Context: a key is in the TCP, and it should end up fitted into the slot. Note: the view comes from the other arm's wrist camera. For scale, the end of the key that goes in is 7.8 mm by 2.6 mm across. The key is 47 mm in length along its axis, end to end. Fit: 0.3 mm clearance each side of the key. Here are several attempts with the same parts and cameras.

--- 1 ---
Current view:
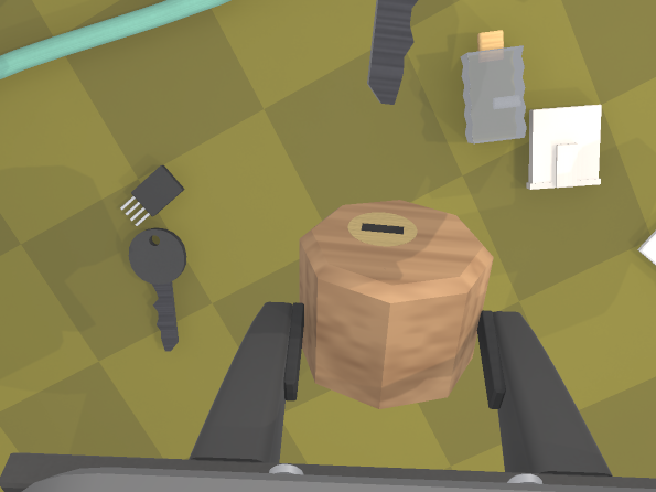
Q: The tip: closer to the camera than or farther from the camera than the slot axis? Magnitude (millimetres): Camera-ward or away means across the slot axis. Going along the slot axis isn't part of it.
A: Farther, 5.1 mm
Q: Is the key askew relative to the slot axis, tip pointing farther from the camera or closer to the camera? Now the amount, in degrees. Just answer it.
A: Closer, 15 deg
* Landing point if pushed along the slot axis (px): (377, 216)
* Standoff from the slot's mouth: 23.0 mm

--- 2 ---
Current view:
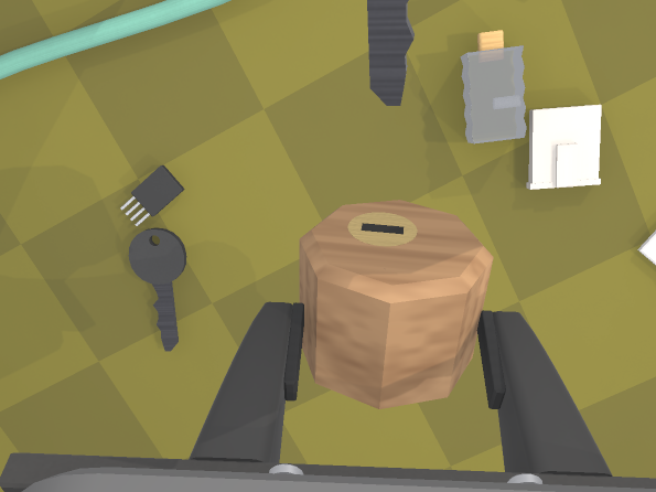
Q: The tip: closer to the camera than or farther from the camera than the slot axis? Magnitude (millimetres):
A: Closer, 3.5 mm
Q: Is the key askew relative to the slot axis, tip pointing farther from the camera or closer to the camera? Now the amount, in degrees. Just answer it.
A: Farther, 5 deg
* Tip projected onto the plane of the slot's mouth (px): (382, 237)
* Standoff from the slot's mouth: 26.1 mm

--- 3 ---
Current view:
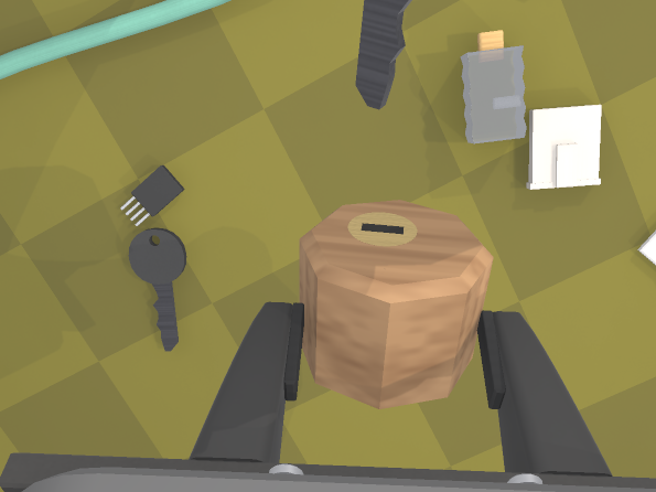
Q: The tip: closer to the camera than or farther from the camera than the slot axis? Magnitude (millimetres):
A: 0.0 mm
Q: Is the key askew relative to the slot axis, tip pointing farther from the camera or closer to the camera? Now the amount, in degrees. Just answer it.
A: Farther, 5 deg
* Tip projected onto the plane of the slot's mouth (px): (367, 227)
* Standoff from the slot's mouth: 24.2 mm

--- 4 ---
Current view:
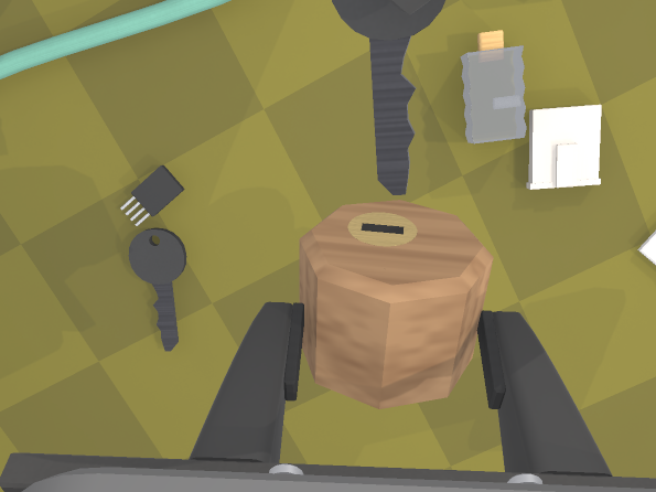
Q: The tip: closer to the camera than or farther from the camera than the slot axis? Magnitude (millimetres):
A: Closer, 0.8 mm
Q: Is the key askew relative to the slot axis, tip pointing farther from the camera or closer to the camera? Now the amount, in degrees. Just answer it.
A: Closer, 13 deg
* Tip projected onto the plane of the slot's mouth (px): (395, 231)
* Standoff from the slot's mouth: 8.2 mm

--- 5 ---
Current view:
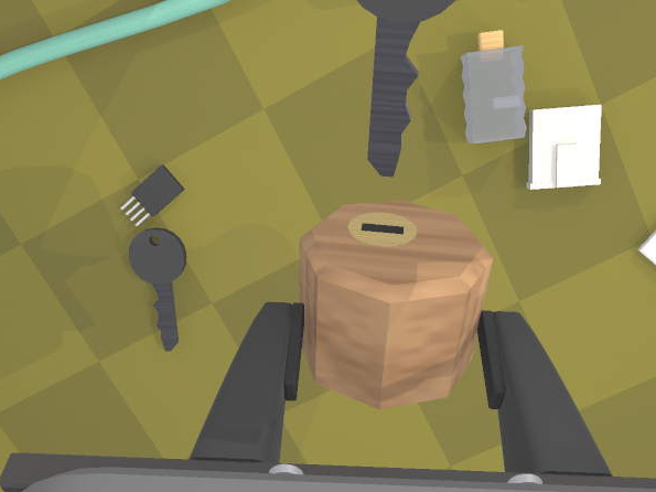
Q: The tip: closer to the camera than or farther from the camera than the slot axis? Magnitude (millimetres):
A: 0.0 mm
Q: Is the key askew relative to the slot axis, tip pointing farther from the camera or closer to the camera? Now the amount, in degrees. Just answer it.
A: 0 deg
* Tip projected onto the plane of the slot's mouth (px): (382, 228)
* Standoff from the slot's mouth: 11.6 mm

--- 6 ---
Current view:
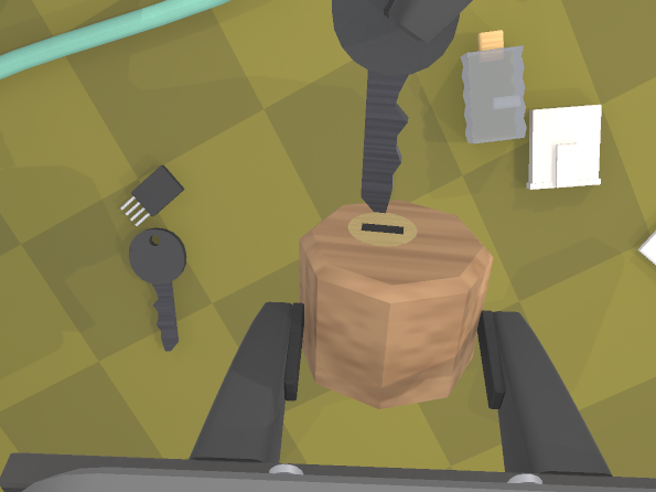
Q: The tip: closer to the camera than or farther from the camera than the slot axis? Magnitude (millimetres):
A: Farther, 2.0 mm
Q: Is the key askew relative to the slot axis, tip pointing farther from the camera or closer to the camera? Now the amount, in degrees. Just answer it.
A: Farther, 2 deg
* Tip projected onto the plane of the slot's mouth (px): (379, 223)
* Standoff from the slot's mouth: 3.2 mm
